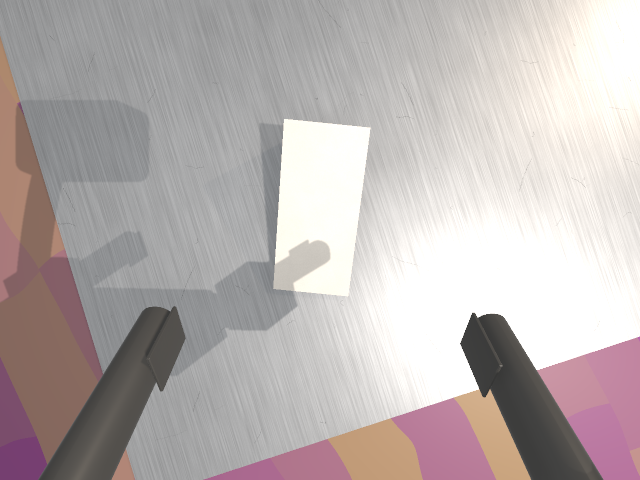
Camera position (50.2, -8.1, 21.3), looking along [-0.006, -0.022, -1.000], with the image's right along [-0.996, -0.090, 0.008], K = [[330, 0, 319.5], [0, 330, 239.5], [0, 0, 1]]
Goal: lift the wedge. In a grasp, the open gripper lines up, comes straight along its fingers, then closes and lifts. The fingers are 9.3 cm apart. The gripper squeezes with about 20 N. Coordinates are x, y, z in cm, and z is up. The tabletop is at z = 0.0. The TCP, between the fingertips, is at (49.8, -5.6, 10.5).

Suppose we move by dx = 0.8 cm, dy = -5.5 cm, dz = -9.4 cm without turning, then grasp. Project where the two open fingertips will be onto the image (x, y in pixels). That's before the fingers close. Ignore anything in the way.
(239, 197) and (390, 201)

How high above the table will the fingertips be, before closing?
1.0 cm

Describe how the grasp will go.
It's held firmly, and lifts cleanly.

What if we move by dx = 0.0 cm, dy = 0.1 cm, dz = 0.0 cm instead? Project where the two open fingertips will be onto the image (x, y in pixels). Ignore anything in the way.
(181, 324) and (465, 330)

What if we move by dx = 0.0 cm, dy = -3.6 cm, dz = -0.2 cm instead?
(194, 213) and (472, 219)
